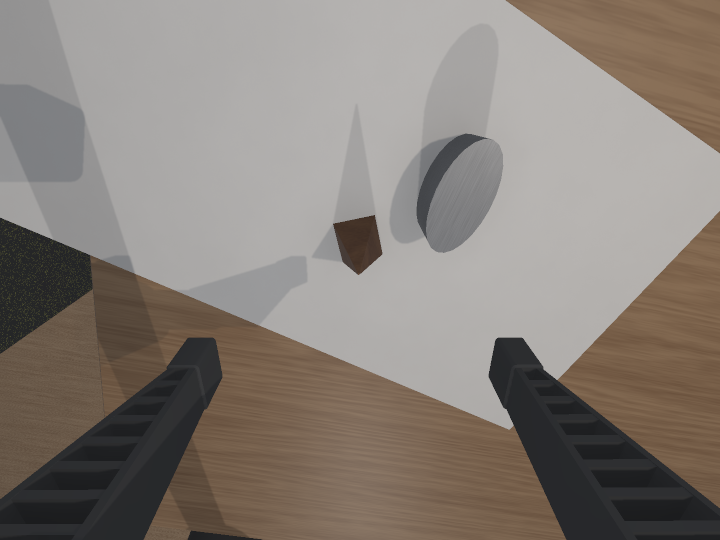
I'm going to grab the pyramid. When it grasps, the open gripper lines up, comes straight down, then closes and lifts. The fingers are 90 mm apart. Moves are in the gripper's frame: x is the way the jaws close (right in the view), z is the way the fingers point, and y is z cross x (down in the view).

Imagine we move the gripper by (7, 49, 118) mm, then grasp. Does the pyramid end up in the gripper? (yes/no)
no
